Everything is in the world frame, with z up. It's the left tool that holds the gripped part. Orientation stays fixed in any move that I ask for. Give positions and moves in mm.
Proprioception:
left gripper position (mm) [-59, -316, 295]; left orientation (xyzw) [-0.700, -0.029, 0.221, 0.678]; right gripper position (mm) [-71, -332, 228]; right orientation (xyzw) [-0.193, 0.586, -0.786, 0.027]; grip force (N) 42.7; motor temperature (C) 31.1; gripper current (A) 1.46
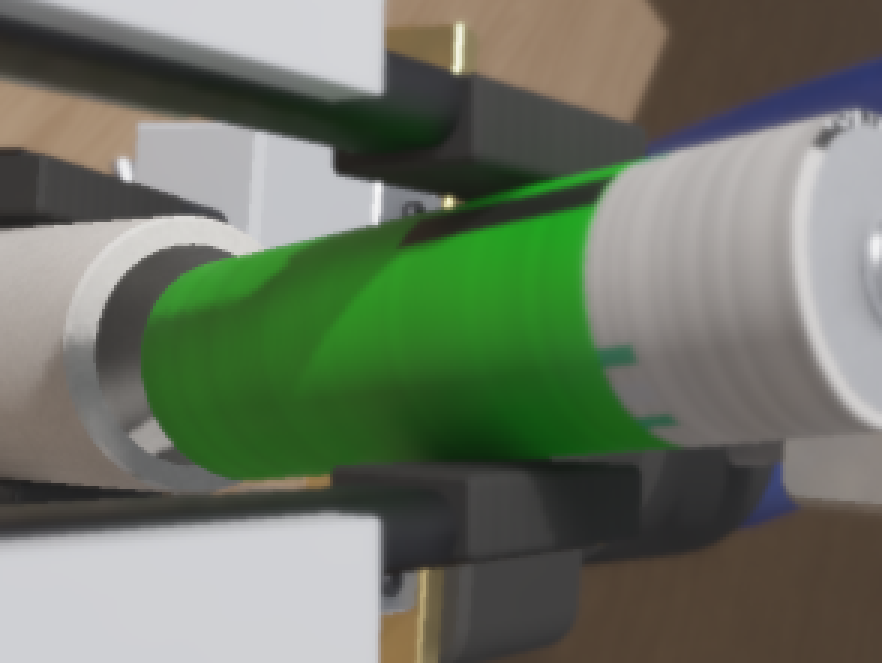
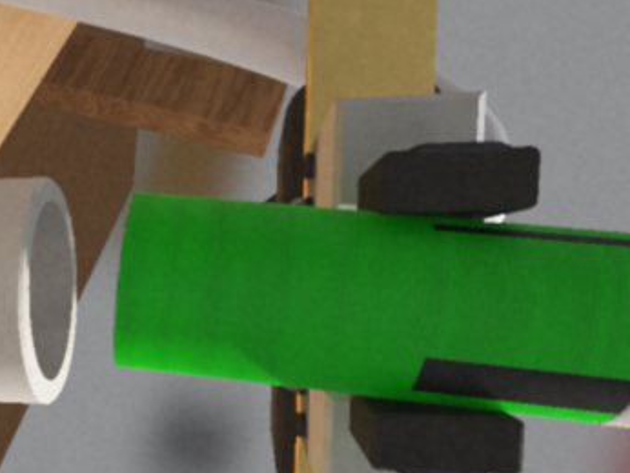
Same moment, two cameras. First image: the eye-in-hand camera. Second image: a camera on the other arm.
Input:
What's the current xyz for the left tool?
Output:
[-59, -316, 295]
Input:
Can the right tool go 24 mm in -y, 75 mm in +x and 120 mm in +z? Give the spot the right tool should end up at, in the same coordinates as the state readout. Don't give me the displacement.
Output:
[4, -356, 348]
